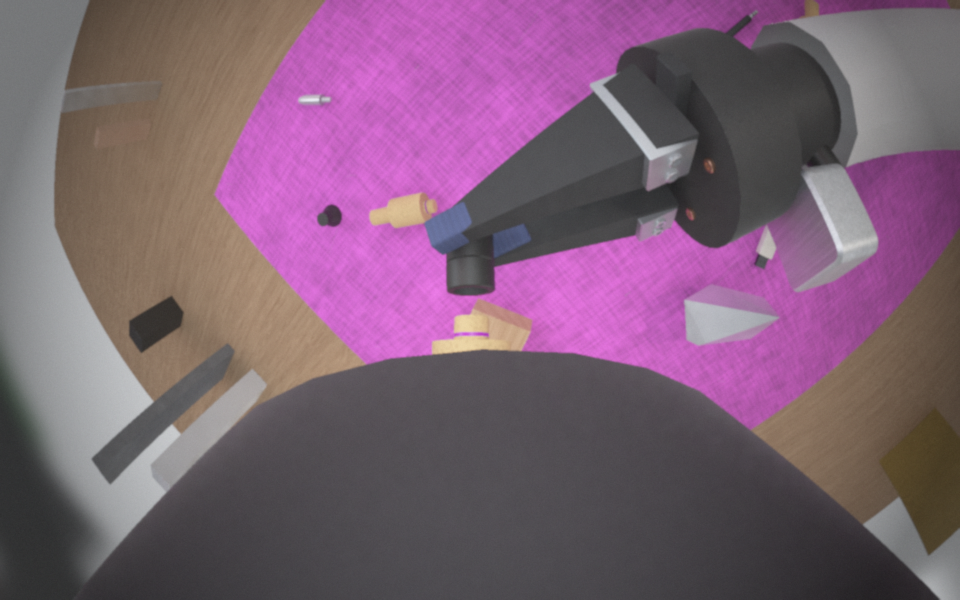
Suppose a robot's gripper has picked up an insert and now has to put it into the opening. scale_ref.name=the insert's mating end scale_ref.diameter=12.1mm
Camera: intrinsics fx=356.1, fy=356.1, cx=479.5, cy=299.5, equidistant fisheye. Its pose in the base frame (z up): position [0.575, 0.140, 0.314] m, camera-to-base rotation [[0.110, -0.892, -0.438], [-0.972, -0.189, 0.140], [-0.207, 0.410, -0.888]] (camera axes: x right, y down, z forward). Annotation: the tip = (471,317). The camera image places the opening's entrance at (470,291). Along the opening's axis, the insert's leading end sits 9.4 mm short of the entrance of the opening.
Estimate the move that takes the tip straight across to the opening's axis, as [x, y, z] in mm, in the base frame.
[-0.1, 0.0, -0.1]

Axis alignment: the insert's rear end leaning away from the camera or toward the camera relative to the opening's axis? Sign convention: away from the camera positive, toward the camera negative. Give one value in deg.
0
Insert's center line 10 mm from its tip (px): (471,345)
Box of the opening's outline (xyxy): [453, 287, 488, 294]
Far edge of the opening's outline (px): (471,294)
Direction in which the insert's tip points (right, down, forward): [0.00, -0.98, 0.20]
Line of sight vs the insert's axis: 82 degrees
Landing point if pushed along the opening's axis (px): (470,291)
